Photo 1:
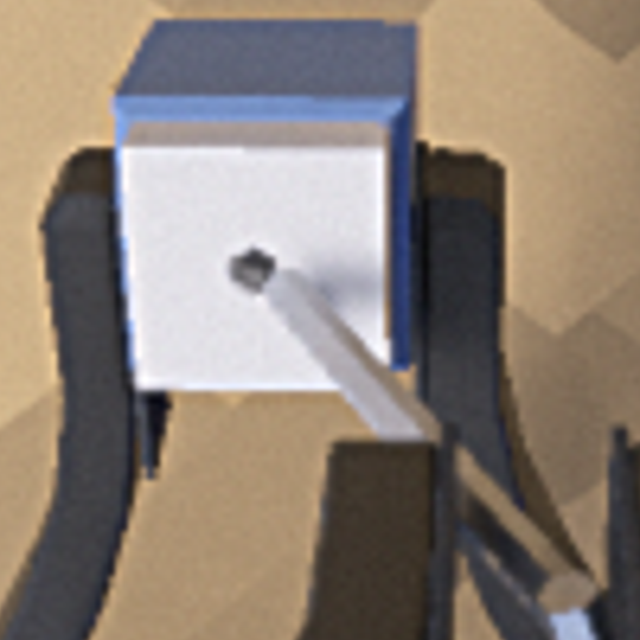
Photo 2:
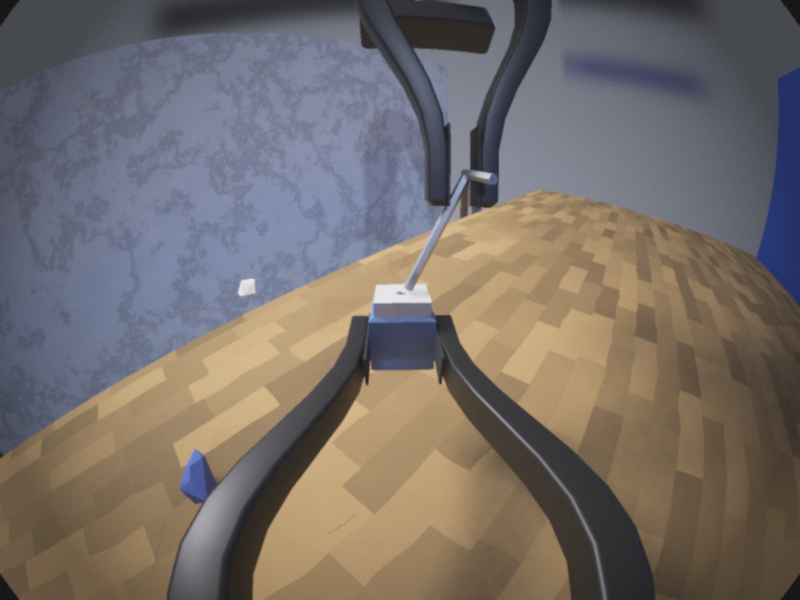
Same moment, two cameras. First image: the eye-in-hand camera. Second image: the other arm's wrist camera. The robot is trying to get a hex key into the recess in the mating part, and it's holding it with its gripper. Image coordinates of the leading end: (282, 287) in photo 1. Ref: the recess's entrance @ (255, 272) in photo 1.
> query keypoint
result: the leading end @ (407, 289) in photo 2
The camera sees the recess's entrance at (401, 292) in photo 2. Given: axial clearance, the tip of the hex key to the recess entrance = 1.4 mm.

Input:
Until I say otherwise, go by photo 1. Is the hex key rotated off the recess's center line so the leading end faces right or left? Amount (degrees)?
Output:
Left, 25 degrees
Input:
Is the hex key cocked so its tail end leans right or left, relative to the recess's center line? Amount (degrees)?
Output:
Right, 25 degrees
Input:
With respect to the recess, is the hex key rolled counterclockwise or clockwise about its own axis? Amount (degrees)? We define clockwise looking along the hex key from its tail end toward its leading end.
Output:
Can't tell exactly from this view: probably between 10 degrees clockwise and 26 degrees counterclockwise. I'd look again from closer, or from another side.
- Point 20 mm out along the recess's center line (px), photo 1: (219, 417)
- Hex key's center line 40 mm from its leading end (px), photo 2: (464, 179)
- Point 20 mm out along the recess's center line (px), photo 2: (401, 232)
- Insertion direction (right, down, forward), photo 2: [0.00, 0.94, 0.35]
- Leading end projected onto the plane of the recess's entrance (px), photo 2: (407, 293)
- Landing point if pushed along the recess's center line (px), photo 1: (284, 278)
